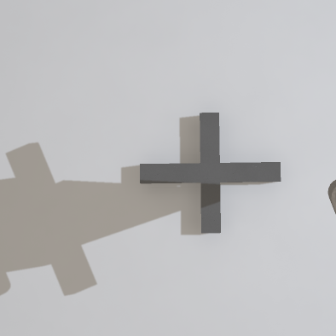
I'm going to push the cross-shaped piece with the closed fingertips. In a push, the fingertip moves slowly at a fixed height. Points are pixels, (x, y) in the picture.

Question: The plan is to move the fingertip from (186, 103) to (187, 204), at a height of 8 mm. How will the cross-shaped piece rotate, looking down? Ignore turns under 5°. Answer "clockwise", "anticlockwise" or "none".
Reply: anticlockwise

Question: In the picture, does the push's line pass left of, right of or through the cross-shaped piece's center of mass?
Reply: Left of it

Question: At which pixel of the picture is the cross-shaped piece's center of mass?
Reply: (210, 173)
